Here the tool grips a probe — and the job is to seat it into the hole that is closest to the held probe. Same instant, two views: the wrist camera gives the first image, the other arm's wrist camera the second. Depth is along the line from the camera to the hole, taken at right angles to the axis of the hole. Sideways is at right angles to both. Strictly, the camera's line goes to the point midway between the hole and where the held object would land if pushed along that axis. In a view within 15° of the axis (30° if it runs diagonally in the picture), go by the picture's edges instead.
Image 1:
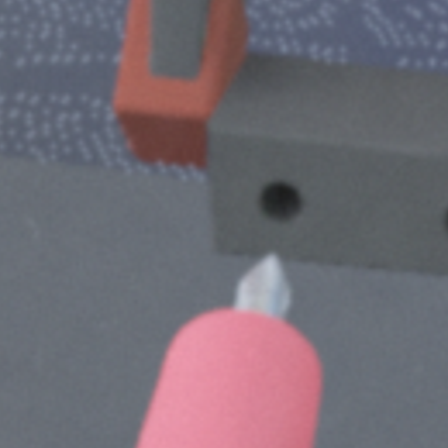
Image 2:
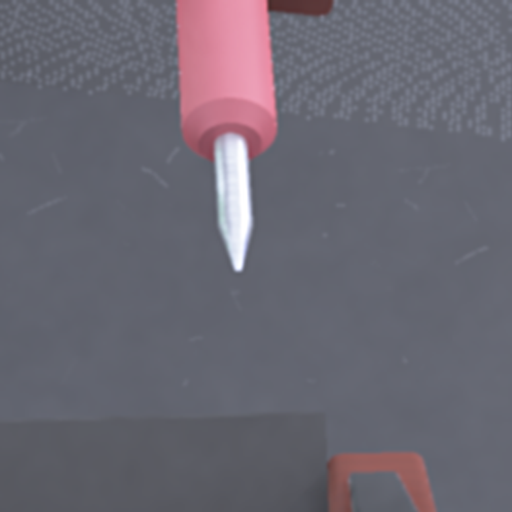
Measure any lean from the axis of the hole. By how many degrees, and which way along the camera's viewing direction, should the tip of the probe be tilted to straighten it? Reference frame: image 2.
3° away from the camera
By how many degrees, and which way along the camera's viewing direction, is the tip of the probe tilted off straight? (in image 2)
3° toward the camera
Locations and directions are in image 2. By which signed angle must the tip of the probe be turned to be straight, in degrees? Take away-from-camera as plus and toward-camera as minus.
+3°
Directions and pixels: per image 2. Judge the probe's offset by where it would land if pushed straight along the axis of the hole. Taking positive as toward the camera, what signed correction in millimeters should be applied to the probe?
-3.0 mm
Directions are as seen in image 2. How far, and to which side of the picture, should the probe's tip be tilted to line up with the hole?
3° to the left
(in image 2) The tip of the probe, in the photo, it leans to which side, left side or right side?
right
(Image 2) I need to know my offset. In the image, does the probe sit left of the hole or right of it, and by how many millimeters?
Left of it, 2.5 mm
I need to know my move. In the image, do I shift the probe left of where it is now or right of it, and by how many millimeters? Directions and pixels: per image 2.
Right of it, 2.5 mm
